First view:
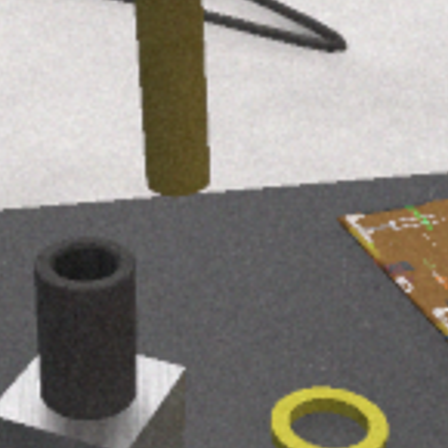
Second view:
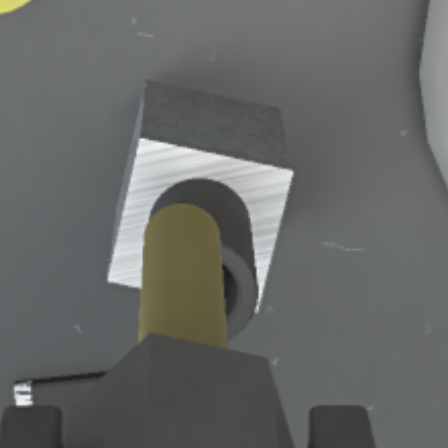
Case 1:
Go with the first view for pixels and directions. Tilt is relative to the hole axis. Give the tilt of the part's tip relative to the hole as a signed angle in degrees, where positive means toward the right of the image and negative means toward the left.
+3.2°
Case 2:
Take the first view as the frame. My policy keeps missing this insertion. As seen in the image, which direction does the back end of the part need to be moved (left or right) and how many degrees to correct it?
Right, 3.2 degrees
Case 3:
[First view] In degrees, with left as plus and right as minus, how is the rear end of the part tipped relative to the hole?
+3.2°
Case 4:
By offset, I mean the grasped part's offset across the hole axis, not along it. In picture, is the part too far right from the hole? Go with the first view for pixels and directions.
Yes
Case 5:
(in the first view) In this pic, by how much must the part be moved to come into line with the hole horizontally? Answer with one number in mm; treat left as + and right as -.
+17 mm
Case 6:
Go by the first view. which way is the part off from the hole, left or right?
right
